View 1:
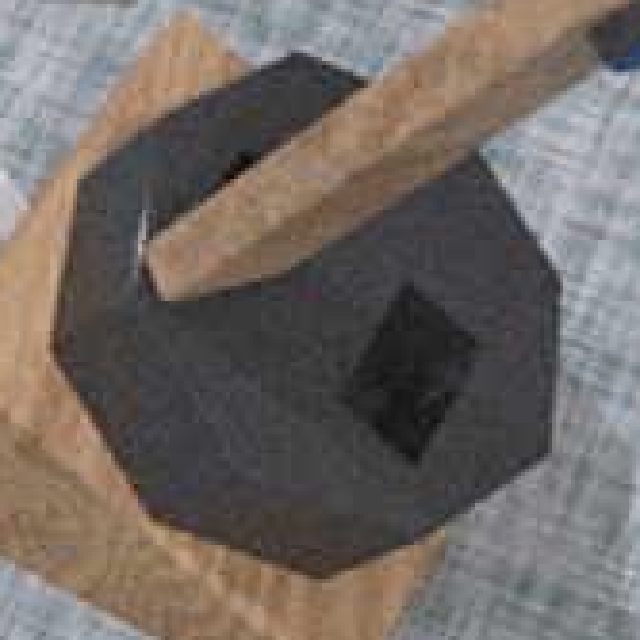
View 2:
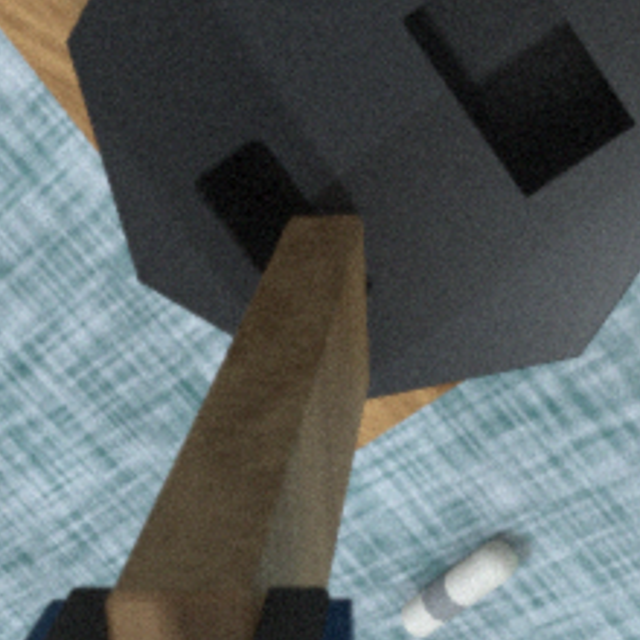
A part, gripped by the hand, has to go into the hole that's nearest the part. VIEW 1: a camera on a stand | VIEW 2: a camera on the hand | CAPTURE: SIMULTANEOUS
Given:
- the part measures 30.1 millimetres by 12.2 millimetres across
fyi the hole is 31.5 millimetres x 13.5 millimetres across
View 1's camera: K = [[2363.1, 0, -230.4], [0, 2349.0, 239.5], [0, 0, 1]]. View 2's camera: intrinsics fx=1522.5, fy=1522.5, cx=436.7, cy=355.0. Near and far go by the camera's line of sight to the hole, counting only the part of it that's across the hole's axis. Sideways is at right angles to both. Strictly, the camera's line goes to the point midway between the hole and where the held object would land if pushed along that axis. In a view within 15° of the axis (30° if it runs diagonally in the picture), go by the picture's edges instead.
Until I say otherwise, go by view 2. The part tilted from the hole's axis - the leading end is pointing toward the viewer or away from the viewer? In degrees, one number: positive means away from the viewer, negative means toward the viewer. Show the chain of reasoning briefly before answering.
If it were straight, the part would be seen about 18° from end-on
It's seen about 18° from end-on
Its tail end leans 18 - 18 = 0°
=> 0
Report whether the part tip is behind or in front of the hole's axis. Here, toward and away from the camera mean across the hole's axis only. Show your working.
View 2: leading end at (329,303), hole at (284,236)
View 1: leading end at (212,260), hole at (236,220)
Let g be the gap along the axis, d the offset away from view 2's camera, and s the offset to the right in view 2
s ≈ 10.9 mm
In view 2 it looks 7.0 mm out along the axis: 0.29 g + 0.96 d - 0.07 s = 7.0
In view 1 it looks -8.4 mm out along the axis: 0.64 g - 0.6 d - 0.48 s = -8.4
Solving: g = 2.1 mm, d = 7.5 mm
=> Behind
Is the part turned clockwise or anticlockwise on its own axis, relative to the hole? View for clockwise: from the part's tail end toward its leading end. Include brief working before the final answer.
Across its leading end, its midline runs from (297,303) to (362,302)
Matched to the hole, that would run from (303,321) to (356,285)
So it's rolled about 34° clockwise
=> Clockwise
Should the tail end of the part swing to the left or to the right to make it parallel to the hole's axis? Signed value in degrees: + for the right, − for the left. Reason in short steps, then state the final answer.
Leading end at (329,303)
50 mm back along its center line: (294,414)
If it were straight, that would be at (297,414)
The difference has a component of 2.5 px to the left
At about 7.4 px/mm, that's 2.5 / 7.4 = 0.3 mm
Its tail end leans asin(0.3 / 50) = 0° that way
=> 0
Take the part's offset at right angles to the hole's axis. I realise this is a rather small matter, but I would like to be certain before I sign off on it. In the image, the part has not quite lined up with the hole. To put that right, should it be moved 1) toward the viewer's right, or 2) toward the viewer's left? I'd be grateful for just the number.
2
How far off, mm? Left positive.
-10.9 mm
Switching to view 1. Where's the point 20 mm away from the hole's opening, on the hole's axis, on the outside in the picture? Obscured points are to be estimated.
(292,182)
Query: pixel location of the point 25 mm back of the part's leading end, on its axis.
(282,213)
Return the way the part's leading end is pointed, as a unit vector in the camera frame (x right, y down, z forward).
[-0.37, 0.36, 0.86]
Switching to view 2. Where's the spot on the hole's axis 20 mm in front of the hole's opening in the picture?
(268,270)
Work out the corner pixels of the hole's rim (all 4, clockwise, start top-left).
(193,183), (258,136), (373,288), (308,332)
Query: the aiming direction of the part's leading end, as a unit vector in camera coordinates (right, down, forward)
[0.03, -0.33, 0.94]
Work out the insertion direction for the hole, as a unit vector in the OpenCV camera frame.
[0.02, -0.33, 0.94]
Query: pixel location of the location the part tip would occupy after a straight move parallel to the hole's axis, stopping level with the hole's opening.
(330,299)
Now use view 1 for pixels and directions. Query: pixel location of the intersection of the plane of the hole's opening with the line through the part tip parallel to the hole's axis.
(206,264)
